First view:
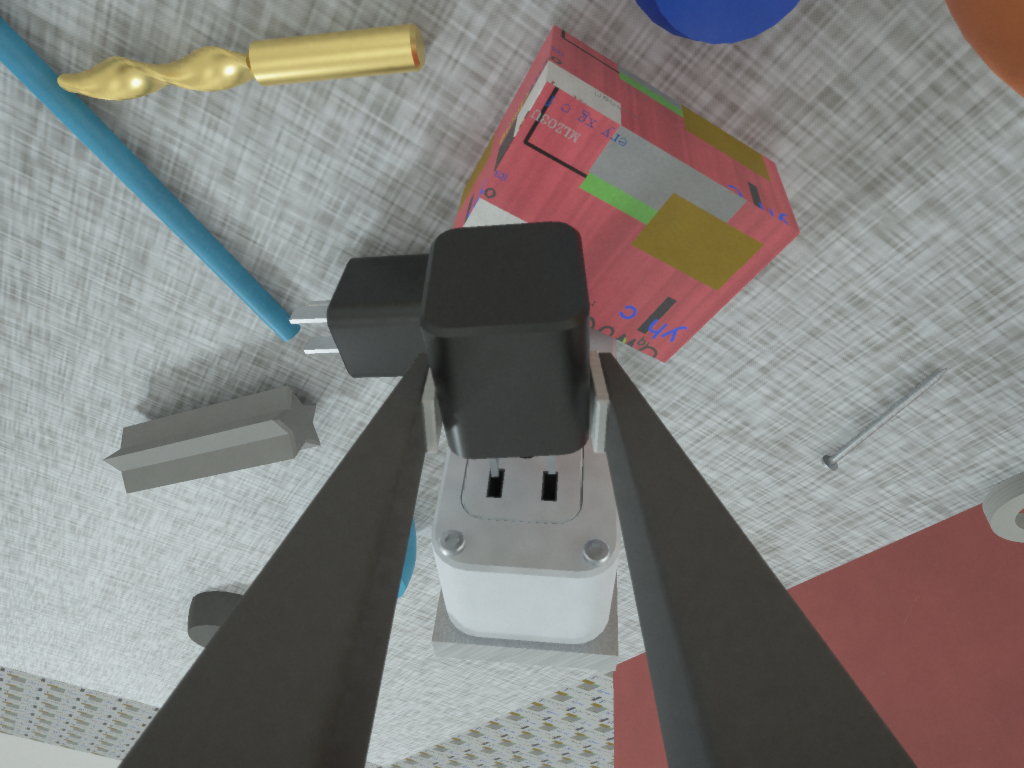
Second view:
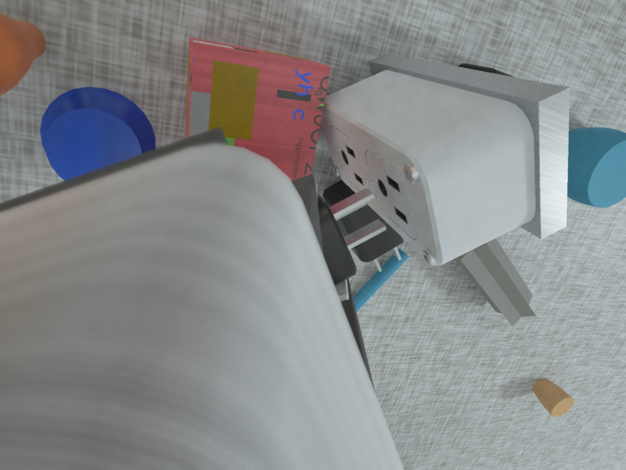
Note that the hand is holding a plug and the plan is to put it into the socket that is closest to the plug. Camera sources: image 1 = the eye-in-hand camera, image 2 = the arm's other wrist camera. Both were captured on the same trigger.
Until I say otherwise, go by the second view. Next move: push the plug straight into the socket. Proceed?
Not yet. Tilt the plug's tail end 2° toward the top of the picture, pivoting on its leading end. Turn it 5° clockwise, as seen from its tail end. Then guide it straight in.
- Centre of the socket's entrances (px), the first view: (524, 466)
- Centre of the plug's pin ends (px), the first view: (523, 447)
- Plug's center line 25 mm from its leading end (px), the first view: (514, 370)
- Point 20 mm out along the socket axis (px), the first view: (522, 411)
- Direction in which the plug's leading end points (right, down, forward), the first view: [0.08, 0.70, 0.71]
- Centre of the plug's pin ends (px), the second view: (371, 203)
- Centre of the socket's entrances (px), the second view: (390, 194)
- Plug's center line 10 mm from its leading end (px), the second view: (345, 216)
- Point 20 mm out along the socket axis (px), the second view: (338, 218)
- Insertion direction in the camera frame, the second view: [0.90, -0.43, 0.09]
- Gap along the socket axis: 7 mm
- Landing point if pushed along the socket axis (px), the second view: (390, 194)
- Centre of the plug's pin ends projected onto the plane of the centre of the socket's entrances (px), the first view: (523, 466)
